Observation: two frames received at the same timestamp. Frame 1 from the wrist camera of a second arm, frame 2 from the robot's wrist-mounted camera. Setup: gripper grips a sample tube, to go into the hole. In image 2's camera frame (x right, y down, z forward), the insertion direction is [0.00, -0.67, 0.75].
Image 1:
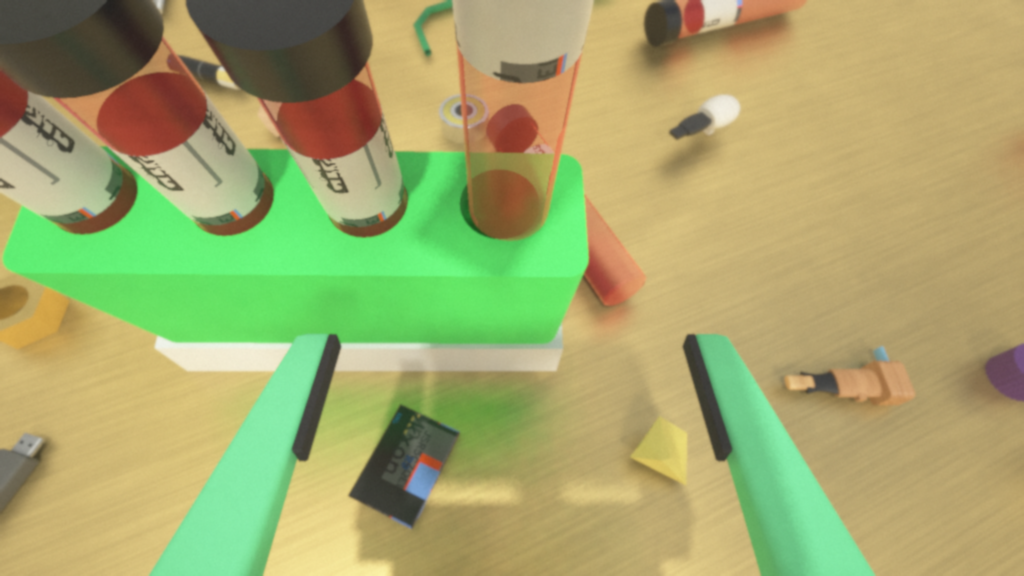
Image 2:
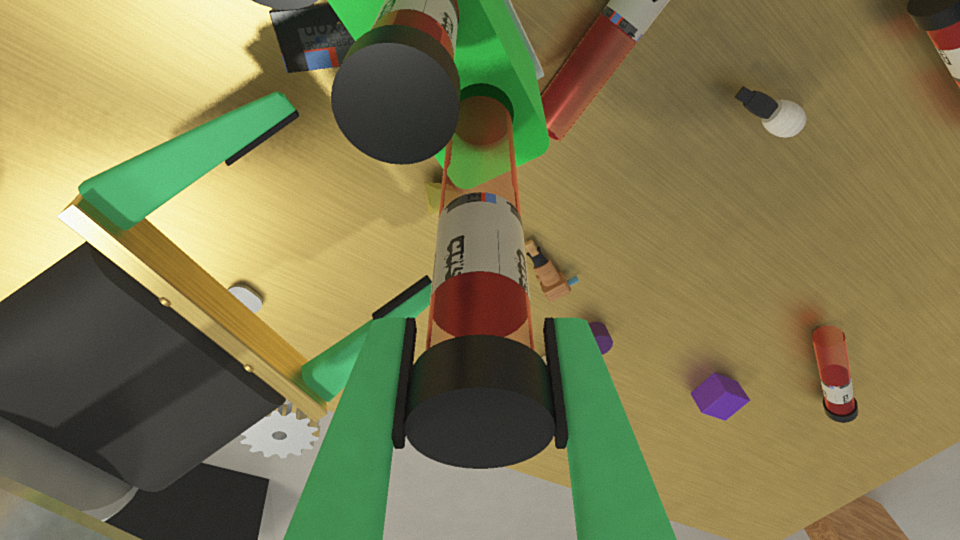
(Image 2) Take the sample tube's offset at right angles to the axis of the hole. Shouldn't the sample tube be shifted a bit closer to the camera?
Yes
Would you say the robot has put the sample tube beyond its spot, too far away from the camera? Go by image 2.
Yes
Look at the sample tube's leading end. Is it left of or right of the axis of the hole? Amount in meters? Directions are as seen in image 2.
left, 0.0003 m
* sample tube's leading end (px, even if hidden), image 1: x=509, y=207
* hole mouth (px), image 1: x=499, y=203
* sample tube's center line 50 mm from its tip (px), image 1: x=518, y=61
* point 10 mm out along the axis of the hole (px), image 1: x=500, y=182
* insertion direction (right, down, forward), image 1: [-0.04, 0.36, 0.93]
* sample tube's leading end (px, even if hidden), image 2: x=480, y=125
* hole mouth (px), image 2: x=481, y=115
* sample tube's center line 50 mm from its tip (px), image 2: x=480, y=213
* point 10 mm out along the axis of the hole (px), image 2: x=481, y=129
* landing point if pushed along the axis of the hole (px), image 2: x=480, y=124
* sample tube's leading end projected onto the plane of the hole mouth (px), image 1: x=508, y=209
